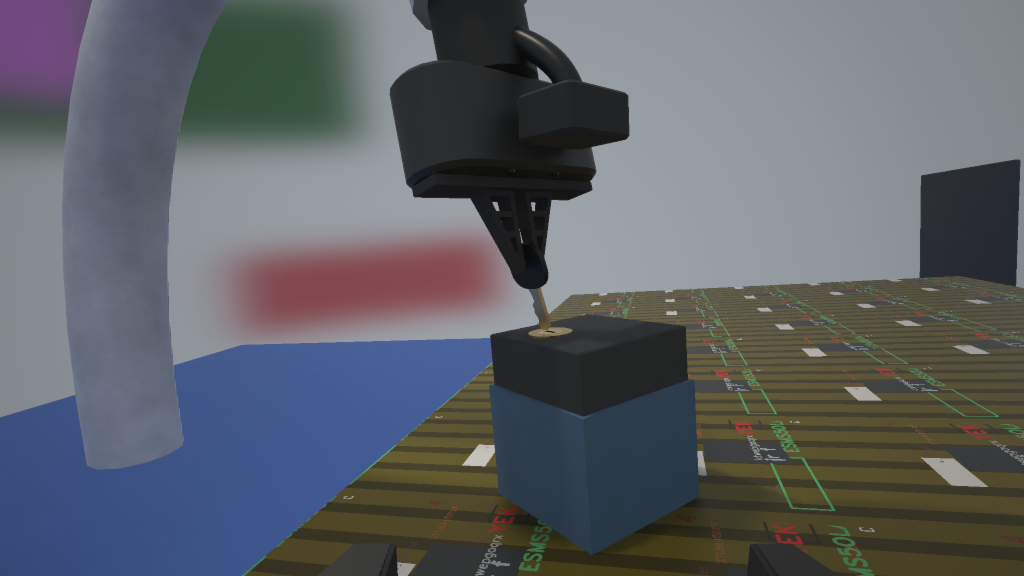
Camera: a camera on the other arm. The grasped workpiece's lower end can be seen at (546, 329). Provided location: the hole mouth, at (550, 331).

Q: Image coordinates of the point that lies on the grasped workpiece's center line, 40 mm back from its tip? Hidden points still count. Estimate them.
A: (527, 265)
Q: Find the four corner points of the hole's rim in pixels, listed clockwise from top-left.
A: (543, 331), (547, 330), (556, 332), (553, 333)
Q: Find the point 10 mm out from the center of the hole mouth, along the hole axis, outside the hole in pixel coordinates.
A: (549, 315)
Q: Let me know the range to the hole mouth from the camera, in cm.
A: 31.4 cm
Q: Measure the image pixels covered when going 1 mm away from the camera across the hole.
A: 0.3
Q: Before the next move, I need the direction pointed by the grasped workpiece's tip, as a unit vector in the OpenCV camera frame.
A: [0.28, 0.93, 0.25]
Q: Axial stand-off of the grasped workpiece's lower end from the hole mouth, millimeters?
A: 2.0 mm
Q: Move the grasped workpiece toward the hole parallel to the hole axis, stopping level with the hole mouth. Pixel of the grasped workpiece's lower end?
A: (546, 332)
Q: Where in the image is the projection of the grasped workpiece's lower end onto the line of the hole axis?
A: (550, 328)
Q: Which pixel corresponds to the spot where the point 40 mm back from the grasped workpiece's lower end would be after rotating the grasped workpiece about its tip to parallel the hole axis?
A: (540, 261)
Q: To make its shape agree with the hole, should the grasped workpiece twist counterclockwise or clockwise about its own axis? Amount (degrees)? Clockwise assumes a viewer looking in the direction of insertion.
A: Can't tell exactly from this view: probably between 29.0° clockwise and 3.0° counterclockwise. A closer look or another angle would help.
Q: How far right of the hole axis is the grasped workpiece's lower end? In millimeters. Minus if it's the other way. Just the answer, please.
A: -2.4
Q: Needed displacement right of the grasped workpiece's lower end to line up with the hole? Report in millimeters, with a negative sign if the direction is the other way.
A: 2.4
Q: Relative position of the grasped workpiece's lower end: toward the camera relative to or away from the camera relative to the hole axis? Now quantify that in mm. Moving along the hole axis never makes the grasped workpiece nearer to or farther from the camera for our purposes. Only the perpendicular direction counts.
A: Can't tell exactly from this view: probably between 12.0 mm toward and 1.0 mm away. I'd look again from closer, or from another side.
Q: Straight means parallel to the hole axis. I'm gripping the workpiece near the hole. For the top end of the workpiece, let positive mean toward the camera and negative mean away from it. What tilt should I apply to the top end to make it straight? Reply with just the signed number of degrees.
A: -8.6
